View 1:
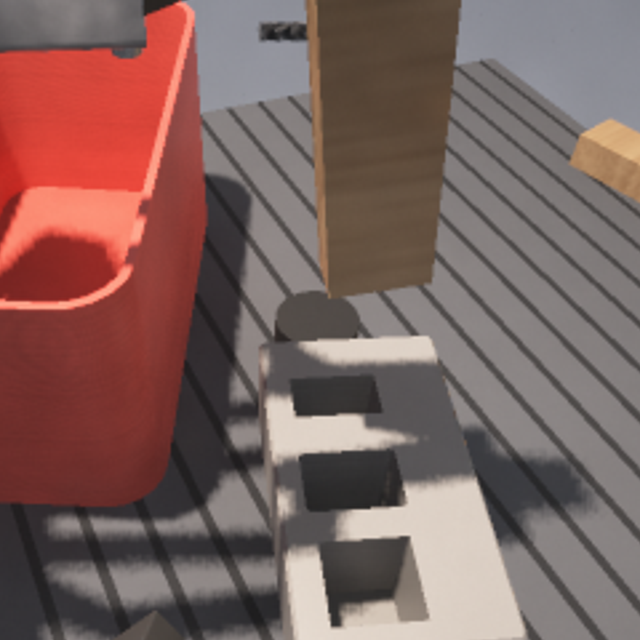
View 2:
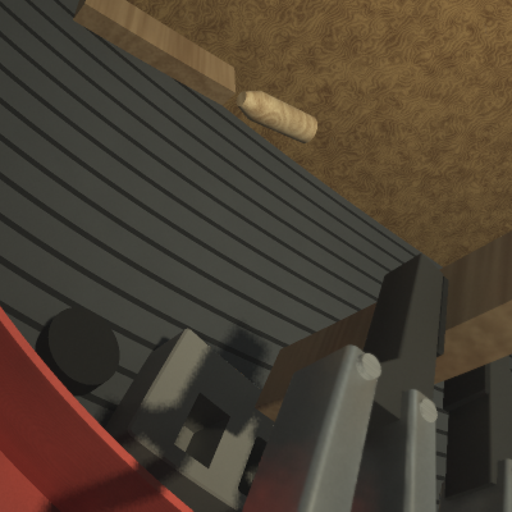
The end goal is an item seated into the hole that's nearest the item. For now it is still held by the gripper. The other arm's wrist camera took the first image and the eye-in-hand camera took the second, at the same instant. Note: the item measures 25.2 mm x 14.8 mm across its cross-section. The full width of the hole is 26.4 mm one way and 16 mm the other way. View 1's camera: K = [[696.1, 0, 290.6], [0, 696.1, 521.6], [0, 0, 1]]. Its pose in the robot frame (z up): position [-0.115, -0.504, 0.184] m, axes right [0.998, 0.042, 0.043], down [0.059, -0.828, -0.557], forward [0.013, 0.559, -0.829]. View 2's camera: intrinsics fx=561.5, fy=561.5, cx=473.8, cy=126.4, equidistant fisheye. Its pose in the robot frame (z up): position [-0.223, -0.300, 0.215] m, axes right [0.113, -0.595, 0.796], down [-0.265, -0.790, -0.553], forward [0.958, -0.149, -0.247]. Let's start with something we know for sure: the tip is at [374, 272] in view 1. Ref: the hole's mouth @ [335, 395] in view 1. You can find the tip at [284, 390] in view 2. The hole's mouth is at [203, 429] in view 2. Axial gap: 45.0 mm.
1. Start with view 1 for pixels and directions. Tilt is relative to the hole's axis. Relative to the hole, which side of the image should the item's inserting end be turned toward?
Left
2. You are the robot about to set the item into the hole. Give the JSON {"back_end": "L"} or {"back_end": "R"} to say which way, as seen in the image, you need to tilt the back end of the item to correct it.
{"back_end": "R"}
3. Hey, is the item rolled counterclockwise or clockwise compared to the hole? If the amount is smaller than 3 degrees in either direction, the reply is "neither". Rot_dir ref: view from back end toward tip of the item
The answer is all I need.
neither
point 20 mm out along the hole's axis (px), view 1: [342, 344]
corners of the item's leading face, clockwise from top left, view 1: [319, 262], [417, 247], [432, 283], [328, 299]
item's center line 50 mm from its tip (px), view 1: [379, 45]
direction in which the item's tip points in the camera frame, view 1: [0.08, 0.56, 0.83]
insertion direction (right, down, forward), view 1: [-0.04, 0.56, 0.83]
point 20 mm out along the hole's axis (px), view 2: [232, 416]
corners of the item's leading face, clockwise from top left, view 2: [280, 349], [311, 374], [289, 432], [254, 407]
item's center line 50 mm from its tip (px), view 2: [388, 347]
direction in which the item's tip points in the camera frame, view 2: [-0.78, 0.52, 0.36]
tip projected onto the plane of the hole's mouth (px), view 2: [212, 423]
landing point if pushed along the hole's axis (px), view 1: [353, 400]
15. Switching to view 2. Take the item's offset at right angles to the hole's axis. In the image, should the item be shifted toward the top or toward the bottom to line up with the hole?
Toward the bottom
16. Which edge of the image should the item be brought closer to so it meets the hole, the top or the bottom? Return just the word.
bottom
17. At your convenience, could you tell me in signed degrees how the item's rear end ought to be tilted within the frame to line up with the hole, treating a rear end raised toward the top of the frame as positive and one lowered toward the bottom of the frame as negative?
+3°
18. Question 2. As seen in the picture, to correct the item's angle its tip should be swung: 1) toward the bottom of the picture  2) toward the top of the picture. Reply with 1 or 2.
1
